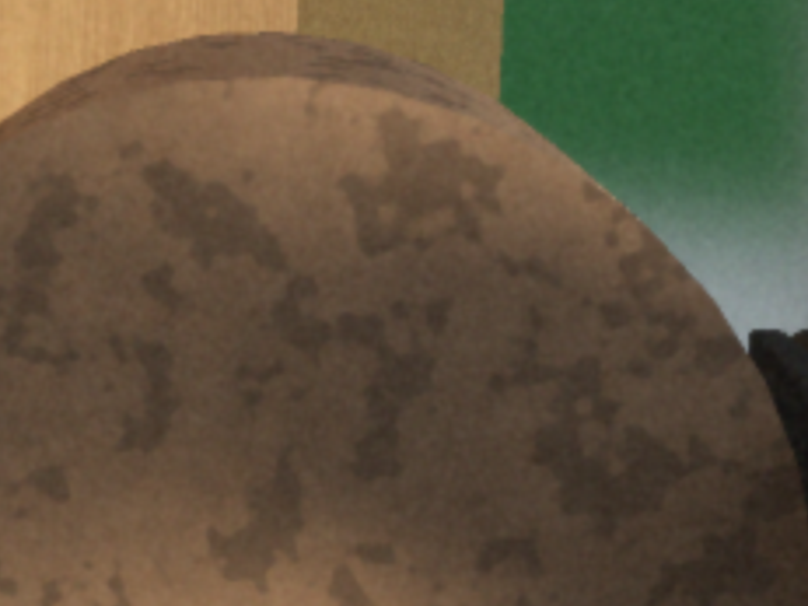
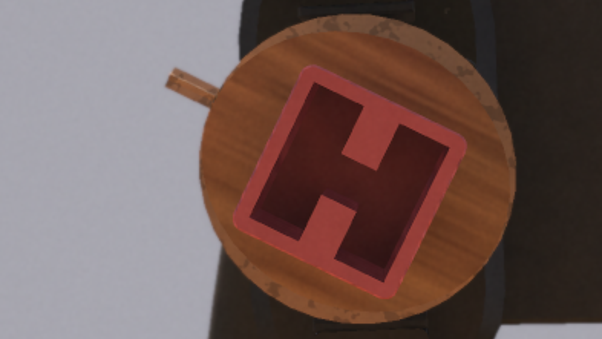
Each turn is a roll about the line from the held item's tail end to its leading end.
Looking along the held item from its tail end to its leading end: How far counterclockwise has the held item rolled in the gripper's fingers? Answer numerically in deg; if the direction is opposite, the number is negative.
28
